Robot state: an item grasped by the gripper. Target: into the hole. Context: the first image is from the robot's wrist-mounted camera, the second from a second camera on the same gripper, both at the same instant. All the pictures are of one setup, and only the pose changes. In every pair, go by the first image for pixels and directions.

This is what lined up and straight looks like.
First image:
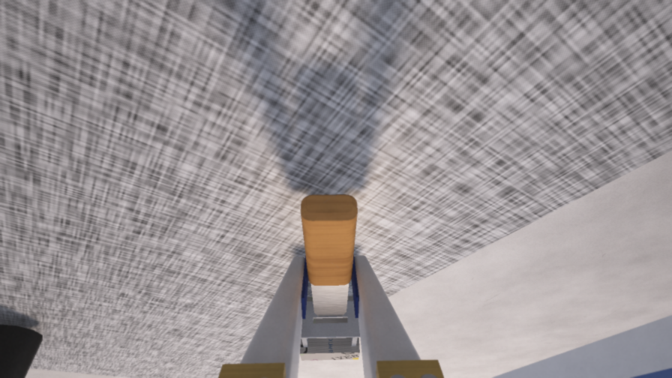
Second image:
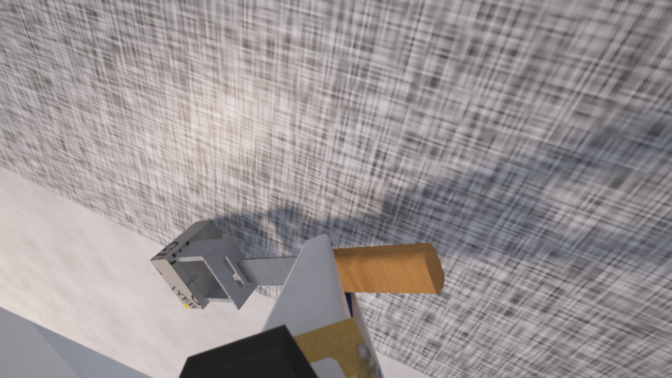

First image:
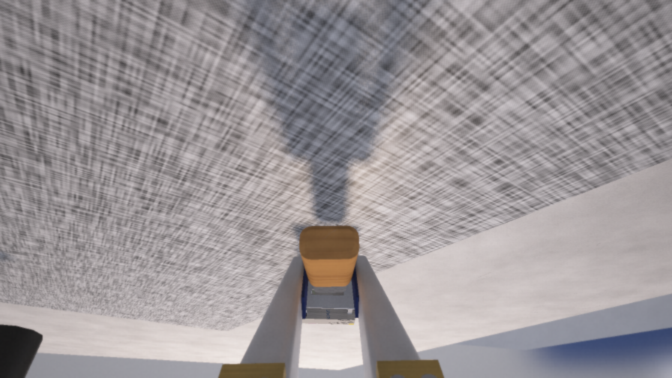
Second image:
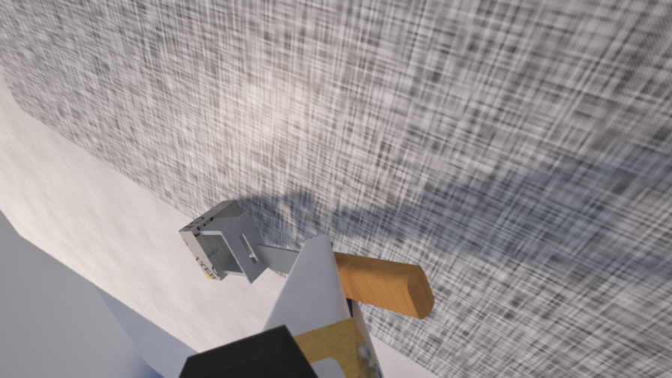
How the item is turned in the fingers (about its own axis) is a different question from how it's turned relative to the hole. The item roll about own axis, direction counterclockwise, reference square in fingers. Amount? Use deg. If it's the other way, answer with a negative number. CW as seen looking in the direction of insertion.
0.1
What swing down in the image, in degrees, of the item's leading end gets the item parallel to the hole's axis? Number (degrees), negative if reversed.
6.6
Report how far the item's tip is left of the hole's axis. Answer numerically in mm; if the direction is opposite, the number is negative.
-1.7
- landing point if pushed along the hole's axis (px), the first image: (330, 296)
